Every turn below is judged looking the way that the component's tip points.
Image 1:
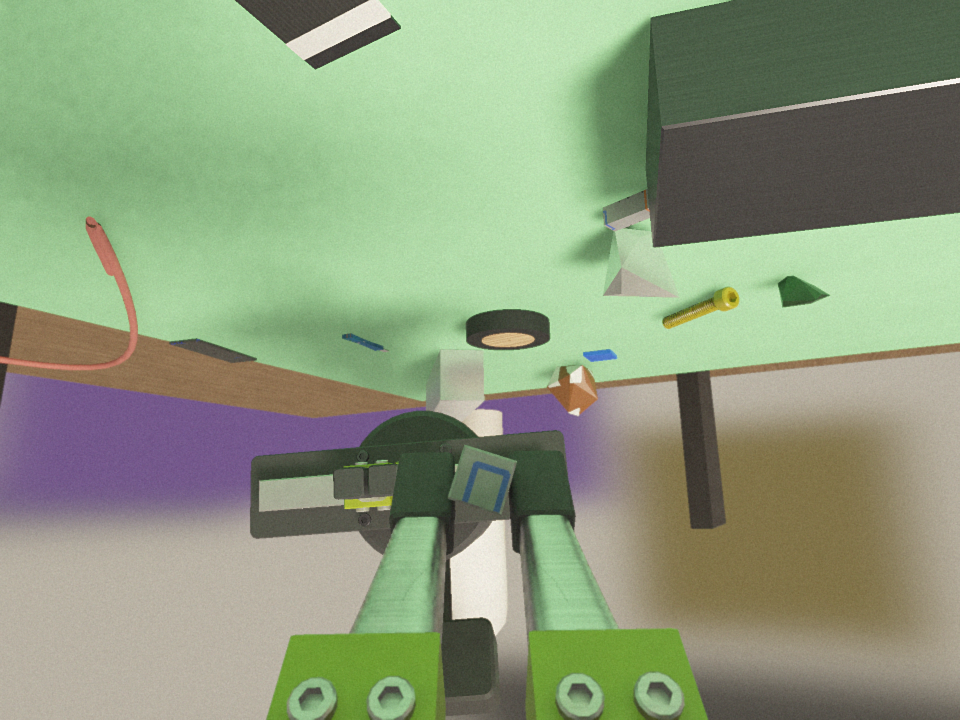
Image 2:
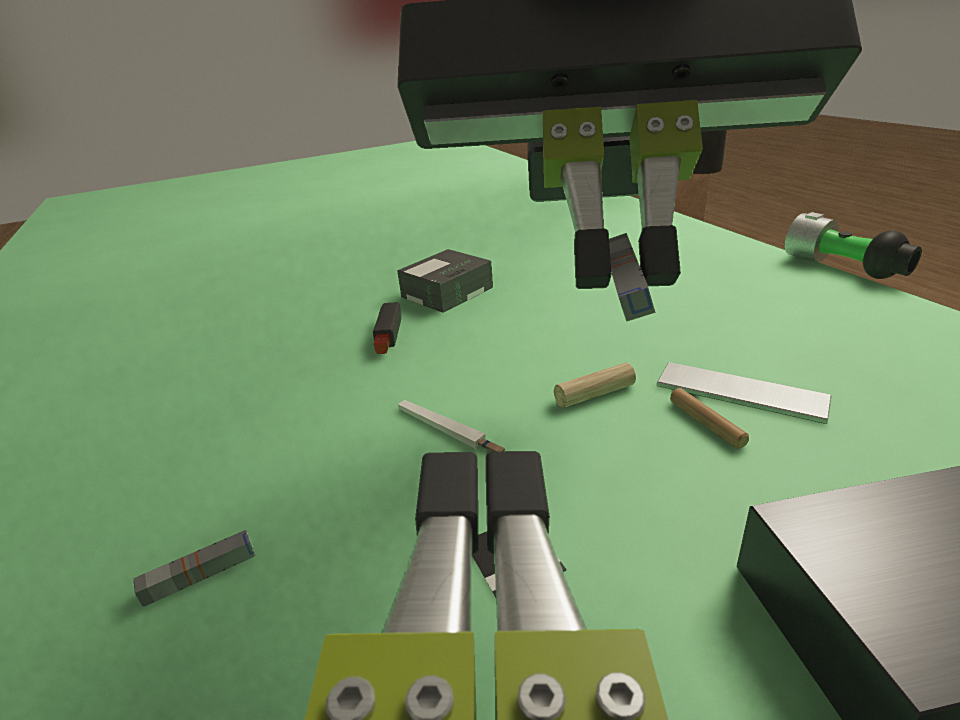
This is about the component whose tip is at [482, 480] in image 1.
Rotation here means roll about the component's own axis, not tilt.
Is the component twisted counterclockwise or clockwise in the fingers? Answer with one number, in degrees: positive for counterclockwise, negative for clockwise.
-18
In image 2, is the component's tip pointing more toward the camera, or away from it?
Toward
